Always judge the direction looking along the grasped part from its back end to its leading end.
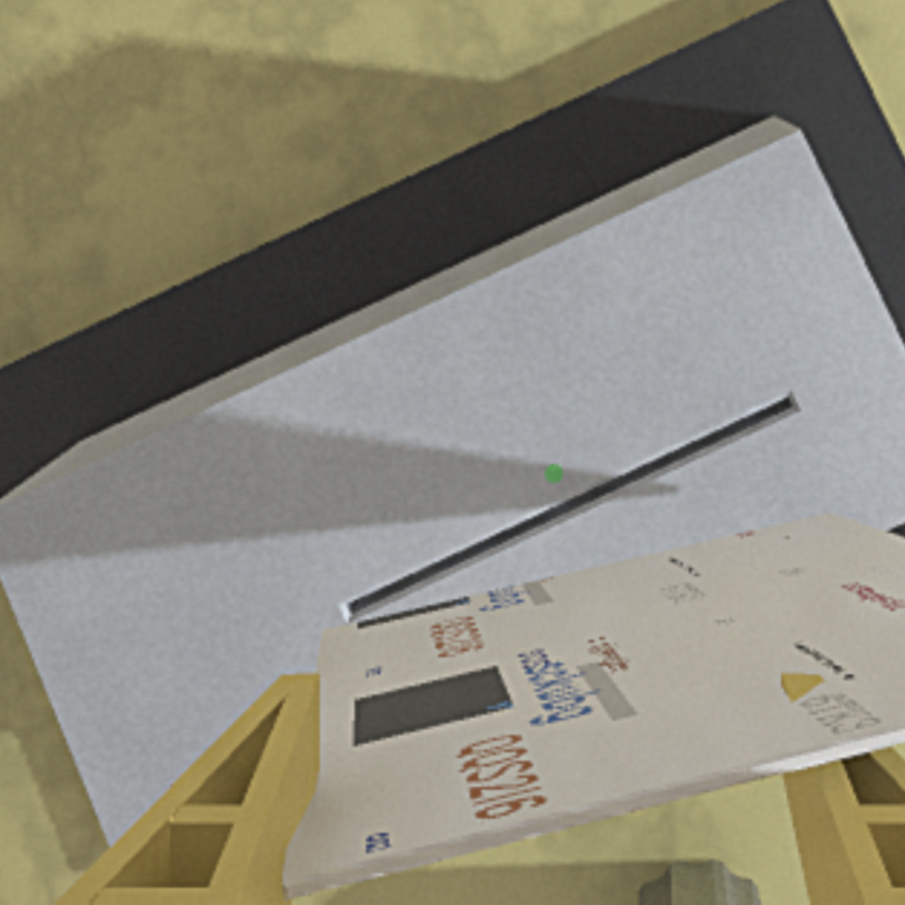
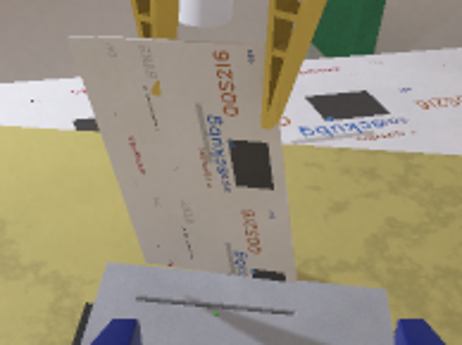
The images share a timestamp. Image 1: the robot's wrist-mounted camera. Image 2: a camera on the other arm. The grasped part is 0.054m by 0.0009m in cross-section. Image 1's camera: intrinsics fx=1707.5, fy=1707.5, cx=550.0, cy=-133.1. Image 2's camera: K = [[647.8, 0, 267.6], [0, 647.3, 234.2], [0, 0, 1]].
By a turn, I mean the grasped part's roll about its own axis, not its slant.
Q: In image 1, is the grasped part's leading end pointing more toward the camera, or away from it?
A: away
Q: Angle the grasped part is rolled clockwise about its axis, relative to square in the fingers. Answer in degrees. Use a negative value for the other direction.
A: -11
